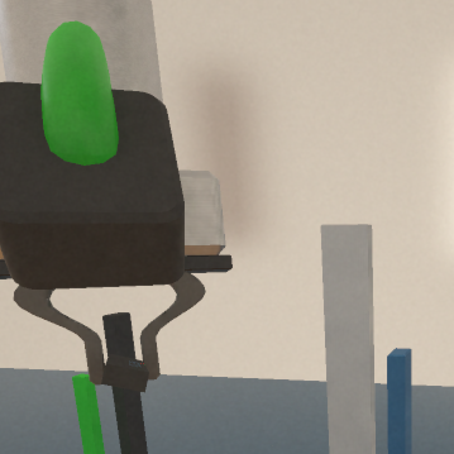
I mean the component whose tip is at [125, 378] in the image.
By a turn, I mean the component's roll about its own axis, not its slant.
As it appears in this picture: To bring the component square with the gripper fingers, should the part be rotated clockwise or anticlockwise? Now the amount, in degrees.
18° anticlockwise
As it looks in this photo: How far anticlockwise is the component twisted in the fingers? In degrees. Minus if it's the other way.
-18
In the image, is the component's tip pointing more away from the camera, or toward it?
toward
